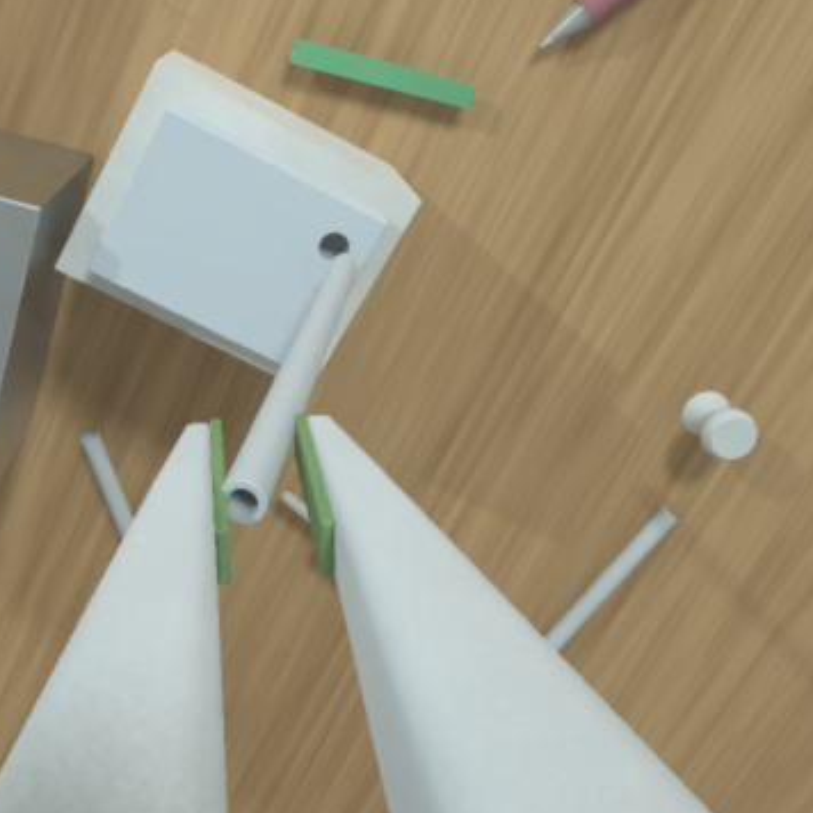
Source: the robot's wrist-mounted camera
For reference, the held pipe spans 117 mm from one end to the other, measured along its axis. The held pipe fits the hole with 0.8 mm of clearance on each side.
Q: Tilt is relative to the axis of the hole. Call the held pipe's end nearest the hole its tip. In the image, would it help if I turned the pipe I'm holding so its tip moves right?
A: No
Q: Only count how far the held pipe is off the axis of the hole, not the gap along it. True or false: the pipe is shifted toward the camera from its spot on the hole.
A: False
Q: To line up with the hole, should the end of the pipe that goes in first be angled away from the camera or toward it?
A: toward
